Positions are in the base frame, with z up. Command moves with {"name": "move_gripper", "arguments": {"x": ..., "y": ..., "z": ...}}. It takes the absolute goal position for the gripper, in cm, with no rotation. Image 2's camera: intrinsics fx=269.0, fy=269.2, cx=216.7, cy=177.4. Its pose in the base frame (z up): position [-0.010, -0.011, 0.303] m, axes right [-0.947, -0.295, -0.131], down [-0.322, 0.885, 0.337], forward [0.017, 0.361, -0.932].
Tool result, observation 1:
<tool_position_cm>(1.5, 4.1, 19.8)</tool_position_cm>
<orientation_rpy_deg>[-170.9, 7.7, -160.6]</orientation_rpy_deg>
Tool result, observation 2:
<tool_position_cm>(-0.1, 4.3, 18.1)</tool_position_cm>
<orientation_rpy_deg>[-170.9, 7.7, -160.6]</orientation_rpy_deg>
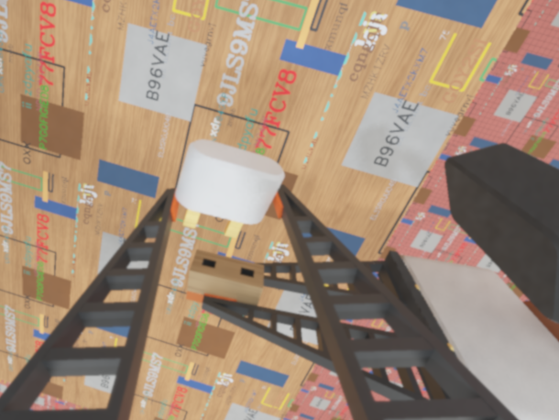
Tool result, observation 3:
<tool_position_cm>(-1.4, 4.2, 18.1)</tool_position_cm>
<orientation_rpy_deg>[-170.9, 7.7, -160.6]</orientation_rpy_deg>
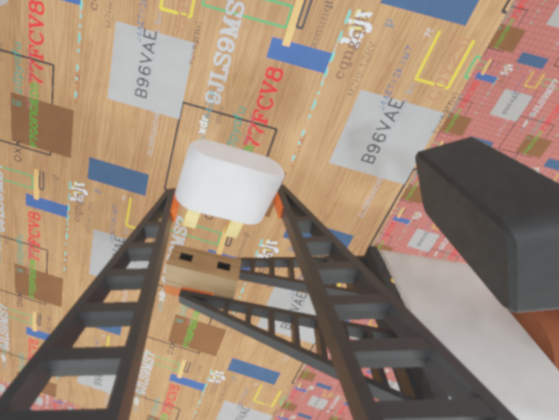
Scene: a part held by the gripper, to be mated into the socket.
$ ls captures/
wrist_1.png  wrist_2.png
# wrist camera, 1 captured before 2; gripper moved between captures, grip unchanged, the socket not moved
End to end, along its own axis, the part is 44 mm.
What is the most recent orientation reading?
[-170.9, 7.7, -160.6]

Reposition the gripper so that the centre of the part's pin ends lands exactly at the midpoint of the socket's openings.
{"name": "move_gripper", "arguments": {"x": -1.8, "y": 6.7, "z": 17.5}}

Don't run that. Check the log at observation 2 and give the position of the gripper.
(-0.1, 4.3, 18.1)
